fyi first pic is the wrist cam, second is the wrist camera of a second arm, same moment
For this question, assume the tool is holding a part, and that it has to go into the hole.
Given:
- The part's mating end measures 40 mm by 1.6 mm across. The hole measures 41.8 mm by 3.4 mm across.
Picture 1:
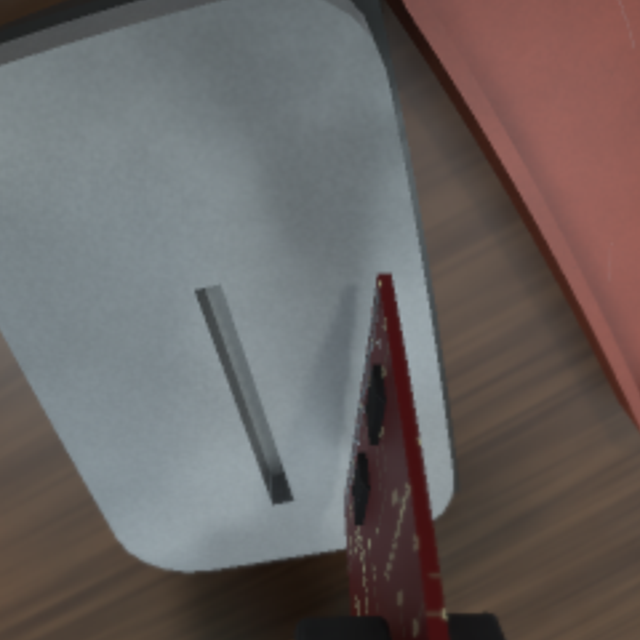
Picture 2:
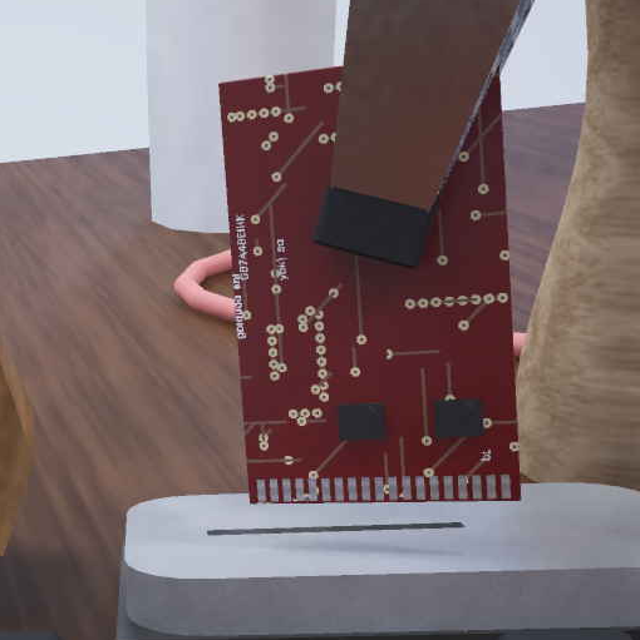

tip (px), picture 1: [365, 400]
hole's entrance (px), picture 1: [249, 406]
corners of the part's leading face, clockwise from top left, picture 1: [376, 273], [391, 273], [354, 499], [343, 499]
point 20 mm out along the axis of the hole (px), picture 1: [251, 517]
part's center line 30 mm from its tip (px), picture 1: [386, 604]
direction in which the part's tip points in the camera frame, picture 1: [0.04, -0.75, 0.66]
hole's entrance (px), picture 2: [333, 528]
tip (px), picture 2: [380, 501]
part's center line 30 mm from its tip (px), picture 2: [368, 307]
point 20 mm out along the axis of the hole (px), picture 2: [330, 411]
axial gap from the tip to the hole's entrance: 8.4 mm
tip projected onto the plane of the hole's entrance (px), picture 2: [381, 554]
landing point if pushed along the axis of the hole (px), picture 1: [358, 357]

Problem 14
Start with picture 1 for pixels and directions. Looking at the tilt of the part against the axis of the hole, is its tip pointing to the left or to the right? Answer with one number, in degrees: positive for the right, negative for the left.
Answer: 1

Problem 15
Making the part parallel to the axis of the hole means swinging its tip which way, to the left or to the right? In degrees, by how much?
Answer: left, 1°

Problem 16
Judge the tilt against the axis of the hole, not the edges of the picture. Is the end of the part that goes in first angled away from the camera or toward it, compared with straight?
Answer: toward

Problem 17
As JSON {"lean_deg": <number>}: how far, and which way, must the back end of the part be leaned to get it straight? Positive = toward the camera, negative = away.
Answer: {"lean_deg": 2}

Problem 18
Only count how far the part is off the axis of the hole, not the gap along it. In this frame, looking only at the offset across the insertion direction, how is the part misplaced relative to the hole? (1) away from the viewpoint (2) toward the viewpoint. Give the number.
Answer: 2

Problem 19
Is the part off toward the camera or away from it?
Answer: toward

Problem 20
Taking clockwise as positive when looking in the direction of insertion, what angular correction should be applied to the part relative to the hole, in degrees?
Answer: -16°

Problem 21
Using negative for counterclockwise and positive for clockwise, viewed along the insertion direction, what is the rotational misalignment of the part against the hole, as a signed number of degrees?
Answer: +16°

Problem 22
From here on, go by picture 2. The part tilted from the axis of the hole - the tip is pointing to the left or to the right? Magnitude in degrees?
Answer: right, 2°

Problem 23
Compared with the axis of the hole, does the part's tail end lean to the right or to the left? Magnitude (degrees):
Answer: left, 2°
